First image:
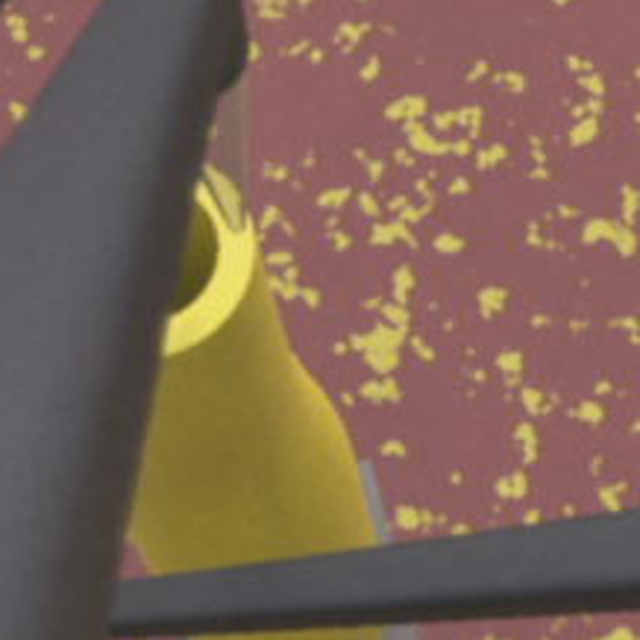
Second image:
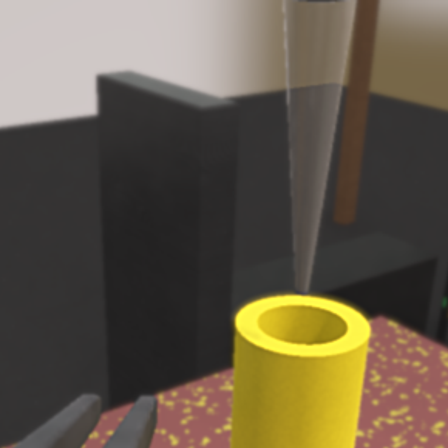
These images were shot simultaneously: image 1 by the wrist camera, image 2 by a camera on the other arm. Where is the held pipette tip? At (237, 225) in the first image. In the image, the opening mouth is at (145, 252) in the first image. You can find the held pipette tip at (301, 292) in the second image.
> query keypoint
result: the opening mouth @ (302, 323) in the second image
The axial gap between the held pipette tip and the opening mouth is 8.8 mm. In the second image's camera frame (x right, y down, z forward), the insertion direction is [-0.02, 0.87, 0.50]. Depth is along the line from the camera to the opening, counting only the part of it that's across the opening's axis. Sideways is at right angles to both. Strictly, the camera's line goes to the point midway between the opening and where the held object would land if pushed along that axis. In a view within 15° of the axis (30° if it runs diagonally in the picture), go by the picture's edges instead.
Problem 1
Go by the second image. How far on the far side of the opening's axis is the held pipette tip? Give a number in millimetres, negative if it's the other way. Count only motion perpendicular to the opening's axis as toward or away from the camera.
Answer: -9
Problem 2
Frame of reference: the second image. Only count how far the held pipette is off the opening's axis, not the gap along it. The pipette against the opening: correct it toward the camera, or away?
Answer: away
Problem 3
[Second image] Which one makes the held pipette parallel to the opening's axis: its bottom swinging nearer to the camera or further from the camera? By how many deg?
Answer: 1° nearer
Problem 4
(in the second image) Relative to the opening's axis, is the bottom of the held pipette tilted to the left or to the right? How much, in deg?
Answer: 1° right
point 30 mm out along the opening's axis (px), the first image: (84, 102)
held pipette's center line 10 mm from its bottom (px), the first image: (225, 180)
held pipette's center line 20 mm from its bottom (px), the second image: (311, 129)
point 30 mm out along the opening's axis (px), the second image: (322, 101)
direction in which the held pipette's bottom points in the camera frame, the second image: [0.01, 0.86, 0.52]
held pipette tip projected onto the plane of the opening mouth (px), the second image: (296, 354)
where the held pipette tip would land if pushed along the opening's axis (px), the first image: (249, 265)
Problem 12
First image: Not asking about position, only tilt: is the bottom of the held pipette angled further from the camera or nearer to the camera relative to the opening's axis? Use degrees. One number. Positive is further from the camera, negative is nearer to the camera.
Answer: +2
